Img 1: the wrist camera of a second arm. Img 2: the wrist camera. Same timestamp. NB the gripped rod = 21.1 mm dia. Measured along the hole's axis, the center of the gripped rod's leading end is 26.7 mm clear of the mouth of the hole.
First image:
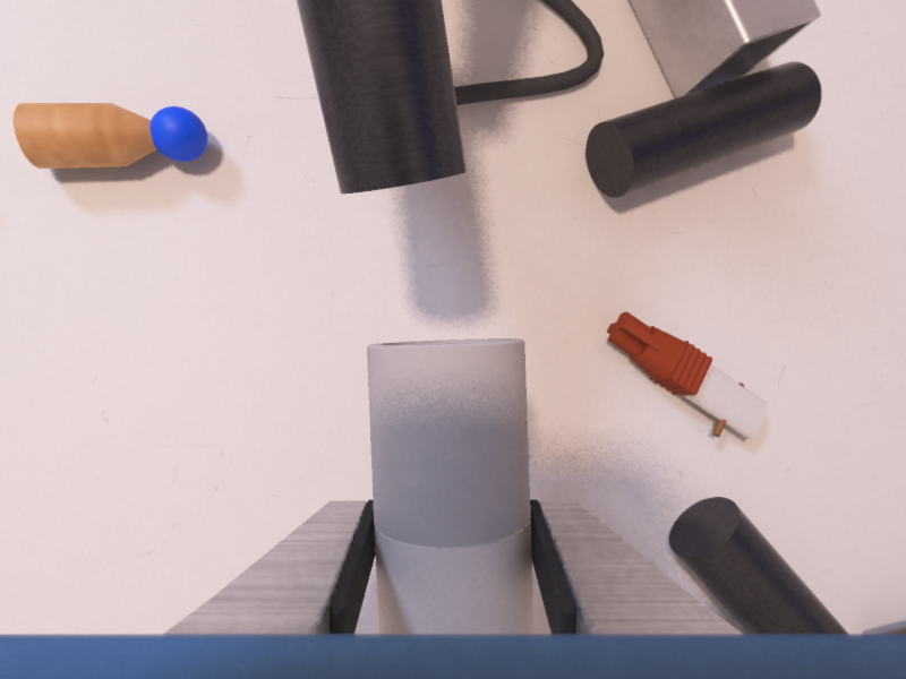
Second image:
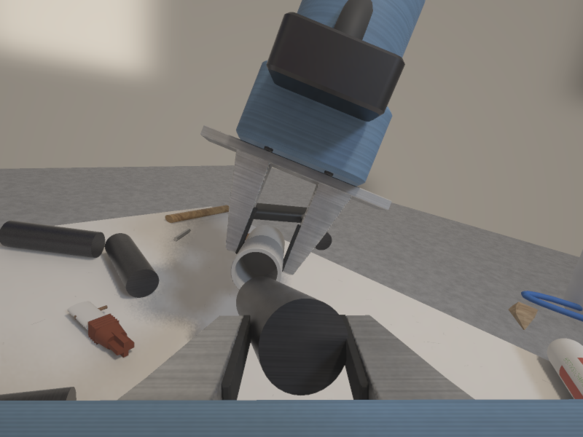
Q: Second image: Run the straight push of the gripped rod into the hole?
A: Not yet. Swing the gripped rod's rear end 9.0° left and 18.2° to the far side, pivoting on its tip. Move the gripped rod 5.8 mm left and 2.3 mm to the near side. Then guide it straight in.

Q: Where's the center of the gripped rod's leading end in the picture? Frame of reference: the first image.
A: (403, 182)

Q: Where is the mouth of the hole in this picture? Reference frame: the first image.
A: (445, 341)

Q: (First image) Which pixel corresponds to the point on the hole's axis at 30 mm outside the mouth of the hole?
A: (438, 157)

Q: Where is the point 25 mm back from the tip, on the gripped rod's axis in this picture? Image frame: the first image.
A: (371, 9)

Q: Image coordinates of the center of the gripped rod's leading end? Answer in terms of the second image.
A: (261, 301)

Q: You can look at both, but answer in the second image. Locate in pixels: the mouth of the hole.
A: (256, 272)

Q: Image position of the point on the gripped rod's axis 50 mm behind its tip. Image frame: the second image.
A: (286, 327)

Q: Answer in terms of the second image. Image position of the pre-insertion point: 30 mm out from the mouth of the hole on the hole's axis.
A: (248, 296)

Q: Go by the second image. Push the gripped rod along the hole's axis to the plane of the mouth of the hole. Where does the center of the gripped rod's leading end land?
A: (266, 279)

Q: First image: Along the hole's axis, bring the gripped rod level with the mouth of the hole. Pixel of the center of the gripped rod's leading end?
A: (409, 342)
